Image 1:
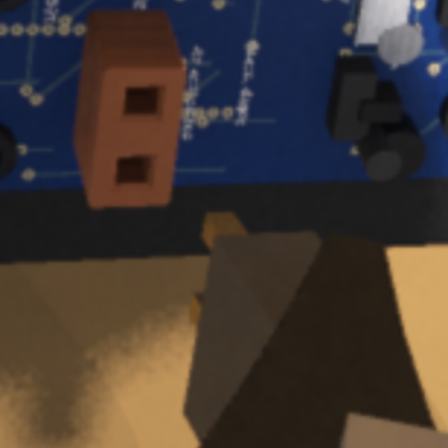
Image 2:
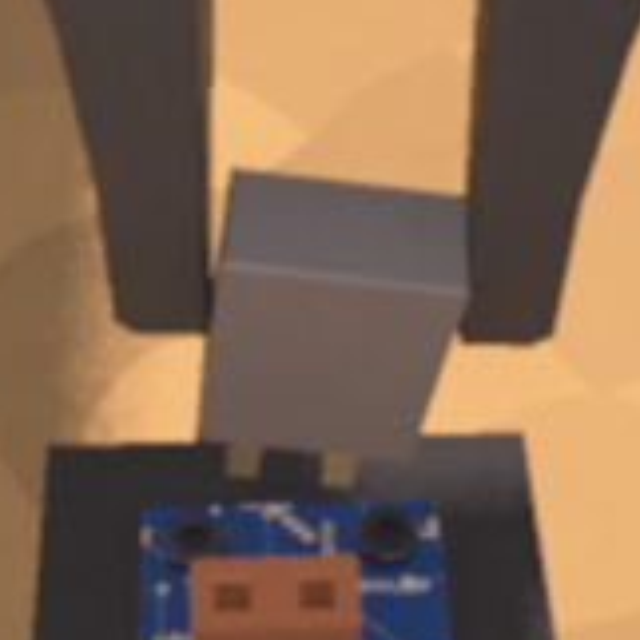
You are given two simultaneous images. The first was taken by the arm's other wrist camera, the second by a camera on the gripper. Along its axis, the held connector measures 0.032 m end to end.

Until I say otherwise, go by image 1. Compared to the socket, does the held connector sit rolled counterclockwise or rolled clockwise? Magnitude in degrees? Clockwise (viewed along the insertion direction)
Clockwise, 4.2 deg

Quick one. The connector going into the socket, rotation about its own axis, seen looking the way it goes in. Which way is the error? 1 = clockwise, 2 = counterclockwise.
1

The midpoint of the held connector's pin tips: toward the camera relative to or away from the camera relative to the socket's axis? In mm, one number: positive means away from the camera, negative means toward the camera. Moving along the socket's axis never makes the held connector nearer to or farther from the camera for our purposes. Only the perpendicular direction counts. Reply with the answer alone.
0

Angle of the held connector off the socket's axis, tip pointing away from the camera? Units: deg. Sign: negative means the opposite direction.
4.5

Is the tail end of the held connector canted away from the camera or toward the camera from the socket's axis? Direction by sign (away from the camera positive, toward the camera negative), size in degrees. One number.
-4.5

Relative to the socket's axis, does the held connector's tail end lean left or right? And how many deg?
Right, 8.6 deg
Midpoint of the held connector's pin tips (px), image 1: (210, 264)
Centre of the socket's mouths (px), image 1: (137, 138)
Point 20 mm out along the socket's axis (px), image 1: (174, 261)
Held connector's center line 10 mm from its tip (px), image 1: (247, 320)
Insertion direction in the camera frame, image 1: [-0.33, -0.47, 0.82]
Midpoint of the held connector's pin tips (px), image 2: (289, 468)
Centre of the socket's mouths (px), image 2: (274, 592)
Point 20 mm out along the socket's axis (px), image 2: (272, 462)
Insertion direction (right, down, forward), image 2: [-0.01, 0.68, 0.74]
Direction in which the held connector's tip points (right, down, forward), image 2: [-0.14, 0.59, 0.80]
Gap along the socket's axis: 23 mm
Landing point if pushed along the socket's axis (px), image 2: (290, 615)
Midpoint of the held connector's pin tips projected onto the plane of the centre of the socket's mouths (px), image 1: (166, 126)

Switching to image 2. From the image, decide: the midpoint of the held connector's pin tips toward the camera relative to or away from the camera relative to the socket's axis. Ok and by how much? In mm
Toward, 3 mm

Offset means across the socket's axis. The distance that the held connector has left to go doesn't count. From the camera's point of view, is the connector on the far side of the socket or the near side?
The near side
